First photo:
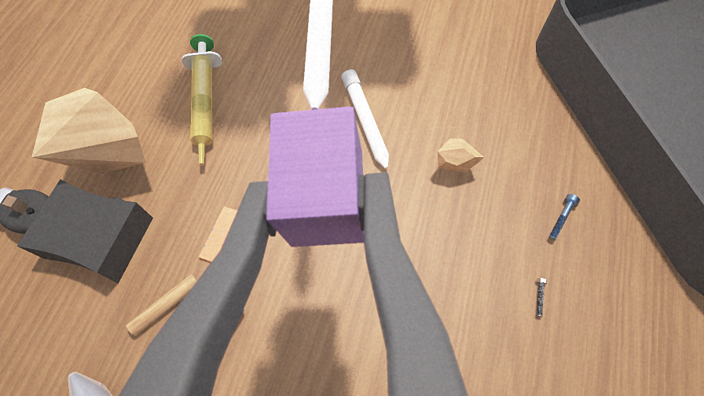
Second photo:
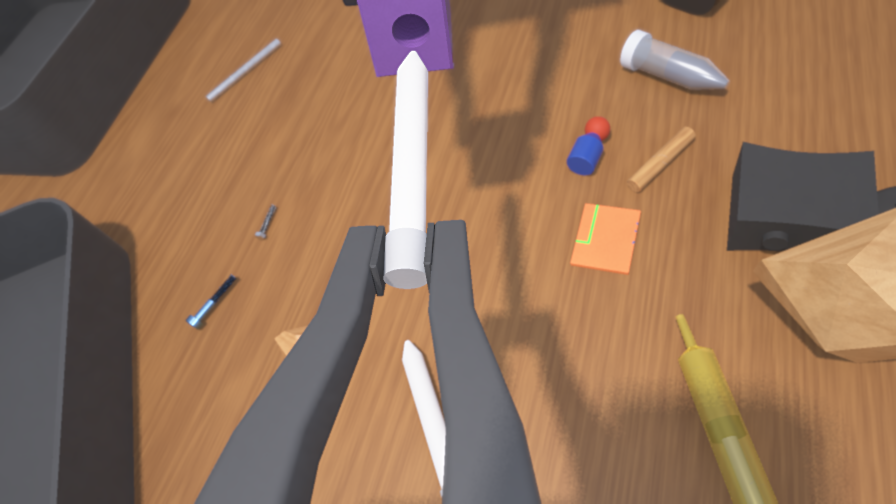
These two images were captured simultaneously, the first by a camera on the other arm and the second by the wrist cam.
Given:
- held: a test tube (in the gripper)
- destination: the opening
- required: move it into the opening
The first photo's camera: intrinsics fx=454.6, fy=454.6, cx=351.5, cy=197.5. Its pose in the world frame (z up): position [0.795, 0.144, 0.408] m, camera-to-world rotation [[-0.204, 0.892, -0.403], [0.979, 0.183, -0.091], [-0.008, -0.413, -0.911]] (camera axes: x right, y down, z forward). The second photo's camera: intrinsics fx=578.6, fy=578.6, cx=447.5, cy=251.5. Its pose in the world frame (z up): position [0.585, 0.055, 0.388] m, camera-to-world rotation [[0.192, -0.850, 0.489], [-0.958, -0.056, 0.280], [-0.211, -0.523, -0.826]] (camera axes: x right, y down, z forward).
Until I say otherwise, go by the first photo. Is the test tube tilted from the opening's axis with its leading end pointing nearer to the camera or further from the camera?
nearer
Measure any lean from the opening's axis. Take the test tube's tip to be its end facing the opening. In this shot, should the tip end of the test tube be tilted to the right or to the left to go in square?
It should be tilted to the right.
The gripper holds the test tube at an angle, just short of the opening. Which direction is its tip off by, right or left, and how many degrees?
Left, 3 degrees
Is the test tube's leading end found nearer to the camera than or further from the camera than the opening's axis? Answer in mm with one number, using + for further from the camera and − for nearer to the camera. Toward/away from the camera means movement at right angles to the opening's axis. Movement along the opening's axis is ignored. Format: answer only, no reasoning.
1.5
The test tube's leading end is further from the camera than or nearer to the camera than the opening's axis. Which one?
further
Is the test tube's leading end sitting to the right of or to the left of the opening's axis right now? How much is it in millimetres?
0.4 mm left
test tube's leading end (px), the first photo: [314, 108]
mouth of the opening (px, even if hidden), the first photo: [315, 130]
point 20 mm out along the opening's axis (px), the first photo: [315, 78]
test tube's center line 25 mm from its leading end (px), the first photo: [318, 52]
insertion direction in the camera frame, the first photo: [0.03, 0.93, -0.36]
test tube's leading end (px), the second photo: [413, 53]
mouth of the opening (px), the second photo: [410, 31]
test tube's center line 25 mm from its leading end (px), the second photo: [411, 121]
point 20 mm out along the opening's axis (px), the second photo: [409, 74]
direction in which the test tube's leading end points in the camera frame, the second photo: [-0.01, -0.87, 0.49]
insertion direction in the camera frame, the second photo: [-0.03, -0.81, 0.58]
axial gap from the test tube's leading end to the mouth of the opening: 9.1 mm
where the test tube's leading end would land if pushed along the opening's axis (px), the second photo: [413, 35]
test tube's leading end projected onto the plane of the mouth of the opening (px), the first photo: [314, 133]
